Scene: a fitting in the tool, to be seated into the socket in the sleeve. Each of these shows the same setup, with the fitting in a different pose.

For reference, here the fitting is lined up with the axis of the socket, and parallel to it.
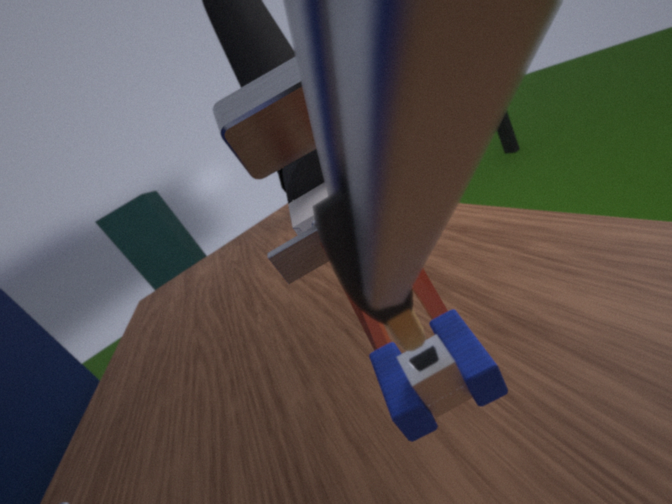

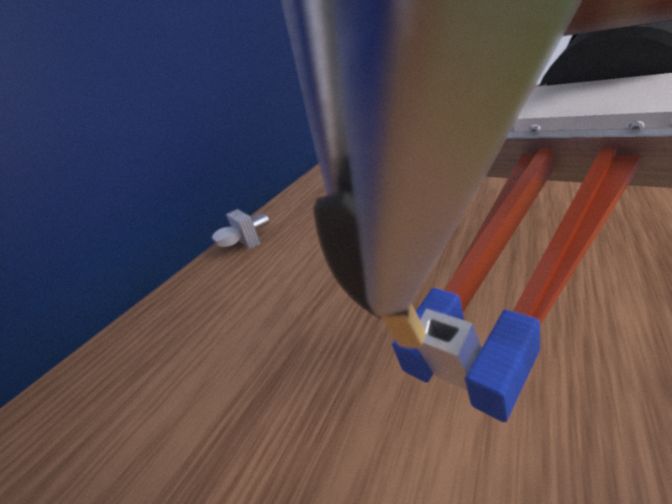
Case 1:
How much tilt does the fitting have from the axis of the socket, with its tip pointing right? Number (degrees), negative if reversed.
-1.2
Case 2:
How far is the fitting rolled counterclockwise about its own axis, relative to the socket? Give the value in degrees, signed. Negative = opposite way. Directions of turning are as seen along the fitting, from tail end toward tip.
23.8
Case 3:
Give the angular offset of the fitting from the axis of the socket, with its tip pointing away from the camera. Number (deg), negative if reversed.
-0.2
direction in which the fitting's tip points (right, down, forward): [0.42, 0.63, 0.65]

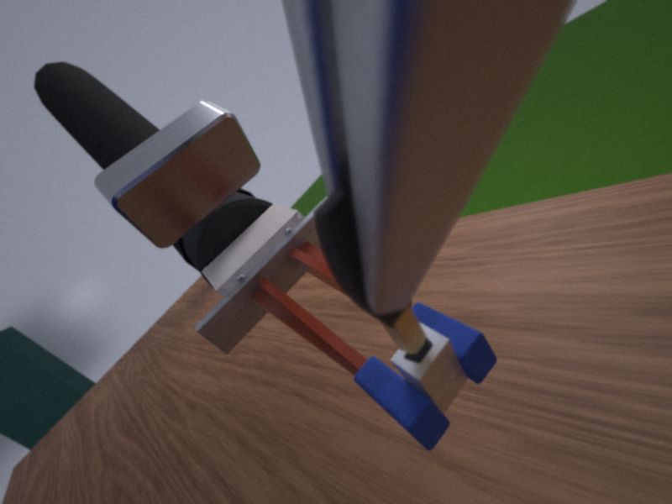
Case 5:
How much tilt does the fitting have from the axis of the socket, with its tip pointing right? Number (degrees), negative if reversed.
0.0
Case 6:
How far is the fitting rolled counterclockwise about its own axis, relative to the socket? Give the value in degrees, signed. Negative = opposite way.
0.0
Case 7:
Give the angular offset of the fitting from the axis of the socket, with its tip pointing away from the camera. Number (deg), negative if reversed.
-0.4
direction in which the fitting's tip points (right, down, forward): [0.43, 0.63, 0.65]
